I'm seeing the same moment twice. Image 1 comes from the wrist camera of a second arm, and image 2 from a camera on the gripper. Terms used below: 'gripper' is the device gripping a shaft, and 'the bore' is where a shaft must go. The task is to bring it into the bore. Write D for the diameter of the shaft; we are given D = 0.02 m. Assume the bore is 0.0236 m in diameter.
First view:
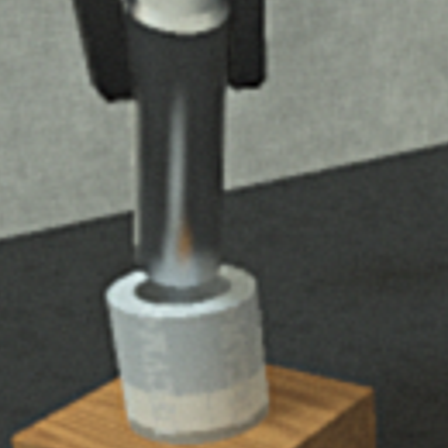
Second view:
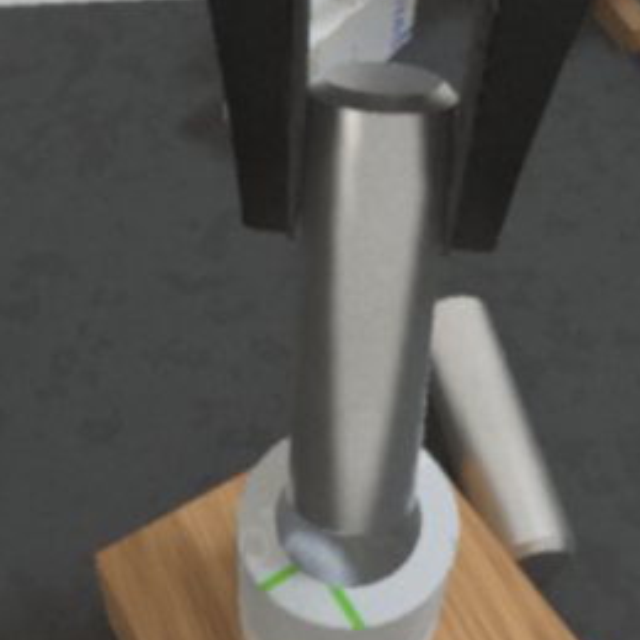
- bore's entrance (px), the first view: [182, 287]
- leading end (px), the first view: [179, 264]
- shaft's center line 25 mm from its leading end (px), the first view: [178, 178]
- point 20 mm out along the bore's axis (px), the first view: [171, 205]
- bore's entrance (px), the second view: [348, 516]
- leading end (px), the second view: [350, 501]
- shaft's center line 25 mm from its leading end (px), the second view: [361, 361]
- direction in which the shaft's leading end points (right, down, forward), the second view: [-0.08, 0.93, 0.37]
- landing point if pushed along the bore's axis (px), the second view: [348, 518]
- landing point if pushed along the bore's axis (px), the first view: [182, 287]
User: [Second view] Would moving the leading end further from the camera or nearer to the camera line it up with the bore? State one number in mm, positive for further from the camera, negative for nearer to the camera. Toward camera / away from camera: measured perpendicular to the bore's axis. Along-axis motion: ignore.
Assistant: +0.4
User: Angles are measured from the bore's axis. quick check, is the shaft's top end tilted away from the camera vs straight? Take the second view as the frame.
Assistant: yes
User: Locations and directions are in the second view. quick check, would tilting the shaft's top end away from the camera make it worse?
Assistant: yes
